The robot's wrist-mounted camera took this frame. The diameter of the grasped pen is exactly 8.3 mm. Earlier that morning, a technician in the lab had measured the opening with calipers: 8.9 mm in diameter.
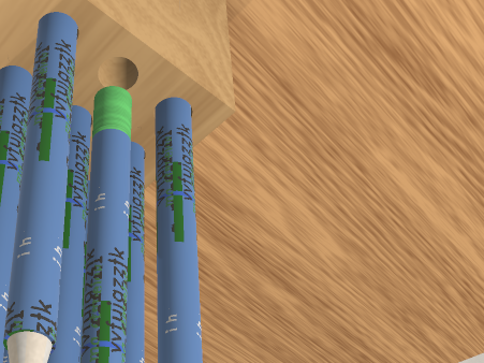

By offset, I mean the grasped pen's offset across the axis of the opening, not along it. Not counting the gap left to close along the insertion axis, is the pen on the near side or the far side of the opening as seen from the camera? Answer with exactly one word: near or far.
far
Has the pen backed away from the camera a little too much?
Yes
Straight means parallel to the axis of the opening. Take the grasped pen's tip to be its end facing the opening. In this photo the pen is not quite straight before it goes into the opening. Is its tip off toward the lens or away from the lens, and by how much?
Toward the lens, 5.8°
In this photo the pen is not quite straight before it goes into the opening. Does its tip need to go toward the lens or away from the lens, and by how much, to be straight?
Away from the lens, 5.8°
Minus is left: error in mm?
-1.0 mm
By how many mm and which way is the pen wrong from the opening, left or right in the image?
1.0 mm left
